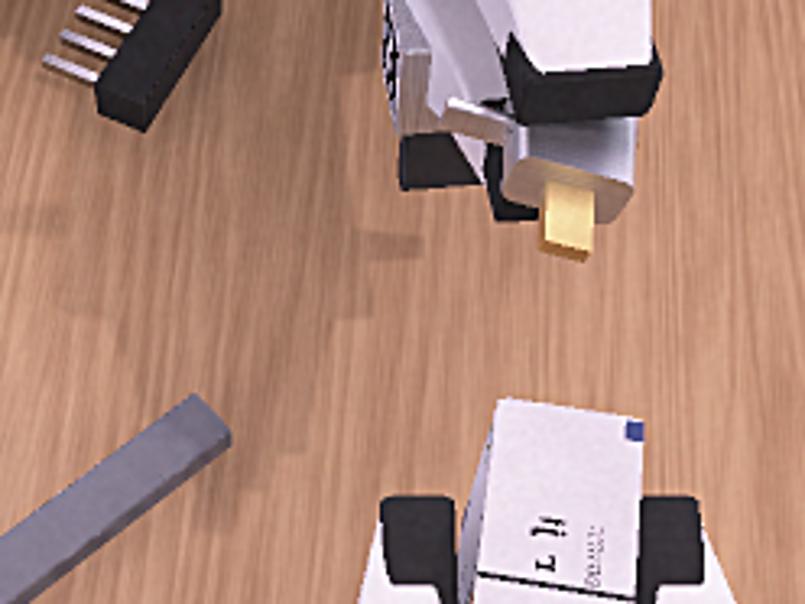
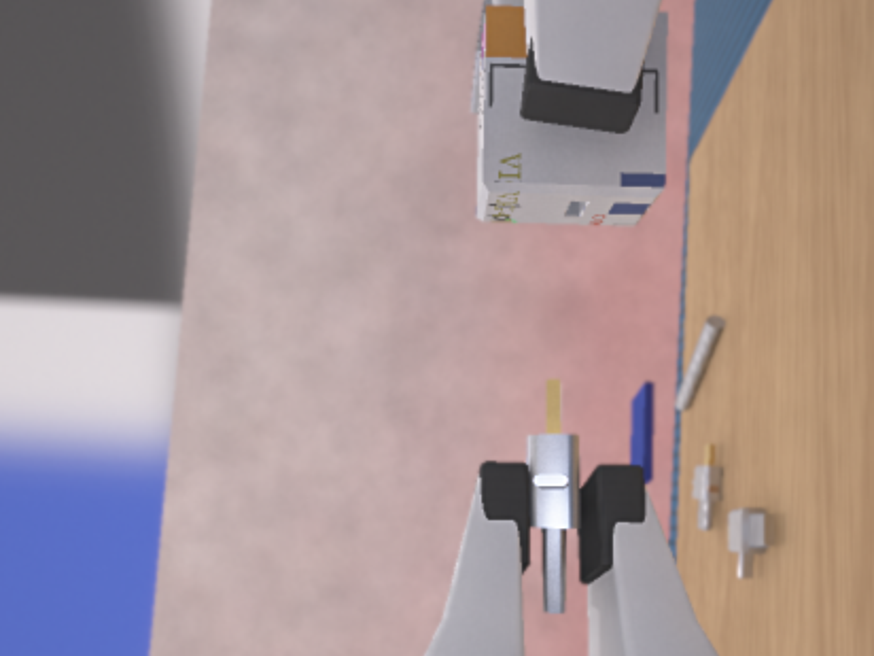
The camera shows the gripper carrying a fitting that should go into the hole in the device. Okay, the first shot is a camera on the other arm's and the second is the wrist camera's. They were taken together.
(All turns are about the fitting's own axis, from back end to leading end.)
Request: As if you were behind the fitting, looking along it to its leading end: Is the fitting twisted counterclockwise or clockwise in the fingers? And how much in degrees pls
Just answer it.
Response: 12 degrees counterclockwise
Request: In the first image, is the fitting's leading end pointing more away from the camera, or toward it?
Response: toward
